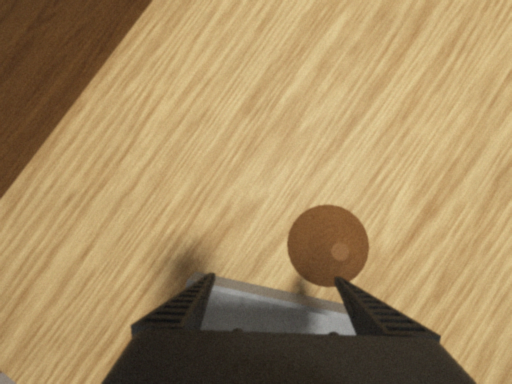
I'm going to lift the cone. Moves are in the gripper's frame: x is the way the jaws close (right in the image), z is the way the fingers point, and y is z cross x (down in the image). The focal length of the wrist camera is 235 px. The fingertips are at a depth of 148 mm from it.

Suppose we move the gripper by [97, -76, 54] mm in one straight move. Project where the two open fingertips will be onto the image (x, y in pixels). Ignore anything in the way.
[348, 156] and [444, 158]

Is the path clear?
Yes.
